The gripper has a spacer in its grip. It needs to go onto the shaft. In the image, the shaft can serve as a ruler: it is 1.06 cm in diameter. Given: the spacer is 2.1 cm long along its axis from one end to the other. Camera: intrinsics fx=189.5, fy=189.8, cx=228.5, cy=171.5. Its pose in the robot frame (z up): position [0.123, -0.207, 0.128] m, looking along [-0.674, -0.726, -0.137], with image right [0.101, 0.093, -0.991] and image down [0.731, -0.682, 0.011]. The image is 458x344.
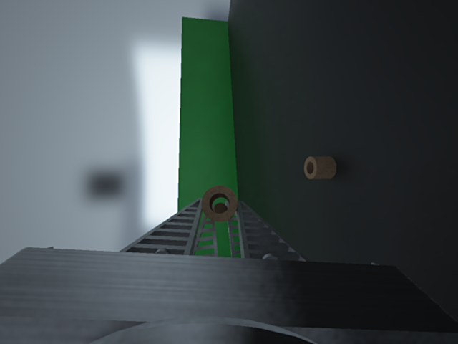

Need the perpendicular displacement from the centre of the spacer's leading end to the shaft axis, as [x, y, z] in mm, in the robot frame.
[2.2, -1.2, 0.3]
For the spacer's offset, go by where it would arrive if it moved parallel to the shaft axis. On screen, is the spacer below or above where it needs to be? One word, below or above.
above
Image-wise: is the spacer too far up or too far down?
Too far up
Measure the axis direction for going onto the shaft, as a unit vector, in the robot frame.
[-0.47, -0.88, -0.08]
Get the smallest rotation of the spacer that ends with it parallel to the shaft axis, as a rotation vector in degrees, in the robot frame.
[-3, 2, -1]
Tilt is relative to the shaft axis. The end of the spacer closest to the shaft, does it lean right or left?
It leans right.
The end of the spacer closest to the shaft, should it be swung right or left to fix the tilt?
It should be swung left.
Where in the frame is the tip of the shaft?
(220, 209)
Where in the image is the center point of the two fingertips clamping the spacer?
(220, 202)
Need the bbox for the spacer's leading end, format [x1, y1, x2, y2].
[205, 190, 236, 222]
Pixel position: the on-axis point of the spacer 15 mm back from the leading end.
(219, 204)
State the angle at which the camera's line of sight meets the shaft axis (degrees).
4
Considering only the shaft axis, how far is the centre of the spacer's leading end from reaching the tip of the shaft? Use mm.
Hard to tell when looking along the axis: about 0 to 13 mm. A side view would settle it.
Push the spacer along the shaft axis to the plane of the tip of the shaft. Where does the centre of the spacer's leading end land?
(220, 206)
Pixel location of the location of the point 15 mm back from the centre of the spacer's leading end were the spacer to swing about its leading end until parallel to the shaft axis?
(221, 204)
